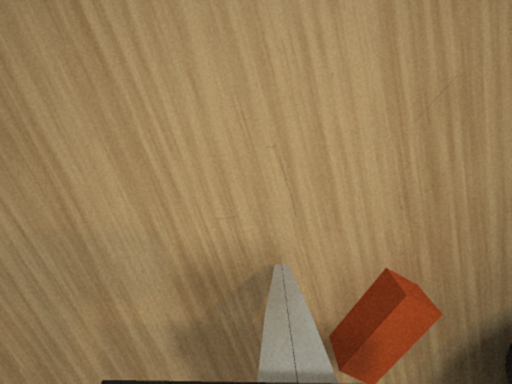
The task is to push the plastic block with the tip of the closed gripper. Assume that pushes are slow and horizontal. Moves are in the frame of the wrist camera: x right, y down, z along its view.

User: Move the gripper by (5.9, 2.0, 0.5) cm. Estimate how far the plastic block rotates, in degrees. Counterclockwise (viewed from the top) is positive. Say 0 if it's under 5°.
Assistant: -32

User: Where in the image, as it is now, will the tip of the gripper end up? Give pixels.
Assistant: (394, 304)

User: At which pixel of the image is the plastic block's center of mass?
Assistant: (379, 326)

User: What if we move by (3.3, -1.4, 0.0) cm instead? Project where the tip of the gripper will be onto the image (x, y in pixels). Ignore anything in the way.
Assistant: (347, 240)

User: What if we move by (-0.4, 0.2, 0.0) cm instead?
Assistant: (272, 272)

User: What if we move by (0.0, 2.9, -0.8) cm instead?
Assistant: (282, 334)
